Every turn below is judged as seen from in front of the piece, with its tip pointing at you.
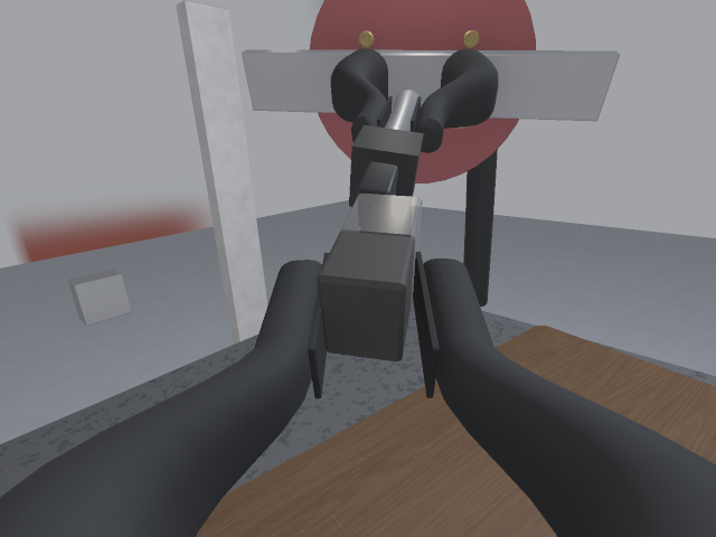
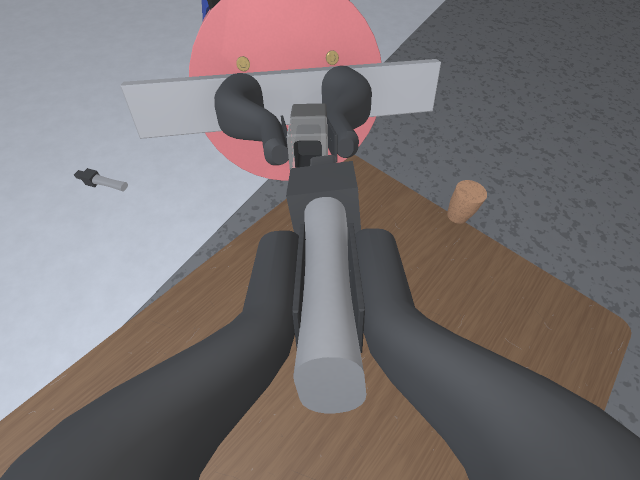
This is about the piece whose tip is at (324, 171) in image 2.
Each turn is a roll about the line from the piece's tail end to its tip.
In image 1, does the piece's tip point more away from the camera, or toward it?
Toward
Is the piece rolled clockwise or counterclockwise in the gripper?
Clockwise
